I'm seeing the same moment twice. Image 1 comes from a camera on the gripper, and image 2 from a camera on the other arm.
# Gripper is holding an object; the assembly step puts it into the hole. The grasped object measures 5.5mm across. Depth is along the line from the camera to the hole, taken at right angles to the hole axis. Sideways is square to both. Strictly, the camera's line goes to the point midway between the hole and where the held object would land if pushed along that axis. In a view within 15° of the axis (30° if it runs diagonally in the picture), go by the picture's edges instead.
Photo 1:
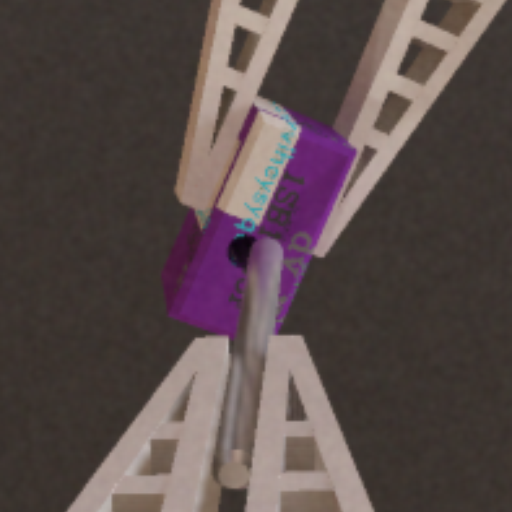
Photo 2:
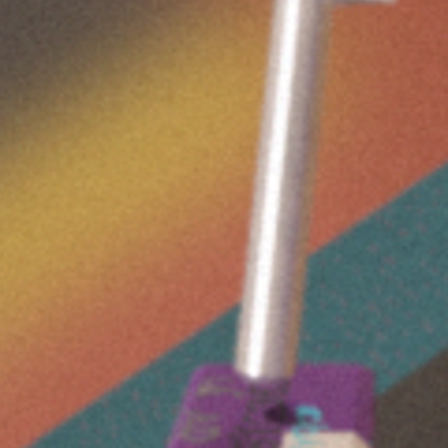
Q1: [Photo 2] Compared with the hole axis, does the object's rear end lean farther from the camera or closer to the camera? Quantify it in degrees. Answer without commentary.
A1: 13° farther

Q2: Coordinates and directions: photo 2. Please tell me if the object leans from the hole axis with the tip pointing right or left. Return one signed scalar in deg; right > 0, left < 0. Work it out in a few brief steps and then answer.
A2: Tip at (264, 382)
30 mm back along its center line: (298, 60)
If it were straight, that would be at (256, 63)
The difference has a component of 42.1 px right
At about 10.95 px/mm, that's 42.1 / 10.95 = 3.8 mm
Its rear end leans asin(3.8 / 30) = 7° that way, so its tip points left
Answer: -7

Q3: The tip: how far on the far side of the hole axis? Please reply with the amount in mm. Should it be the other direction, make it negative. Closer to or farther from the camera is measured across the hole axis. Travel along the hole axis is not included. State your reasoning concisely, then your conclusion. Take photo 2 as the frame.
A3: Photo 2: tip at (264, 382), hole at (293, 413)
Photo 1: tip at (266, 251), hole at (244, 251)
Let g be the gap along the axis, d the offset away from photo 2's camera, and s the offset to the right in photo 2
s ≈ -2.7 mm
In photo 2 it looks 3.0 mm out along the axis: 0.93 g + 0.37 d = 3.0
In photo 1 it looks 3.4 mm across the axis (right is positive): -0.66 d - 0.75 s = 3.4
Solving: g = 4.1 mm, d = -2.1 mm
Answer: -2.1
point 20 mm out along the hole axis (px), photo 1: (259, 287)
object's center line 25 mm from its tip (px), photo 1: (256, 325)
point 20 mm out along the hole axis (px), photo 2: (289, 208)
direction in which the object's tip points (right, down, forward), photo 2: [-0.10, 0.99, -0.05]
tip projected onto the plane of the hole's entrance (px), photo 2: (265, 422)
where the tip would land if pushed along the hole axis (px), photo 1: (263, 244)

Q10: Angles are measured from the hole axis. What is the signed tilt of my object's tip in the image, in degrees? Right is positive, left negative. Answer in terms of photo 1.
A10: 14°

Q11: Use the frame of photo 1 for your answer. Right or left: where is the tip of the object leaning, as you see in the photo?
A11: right
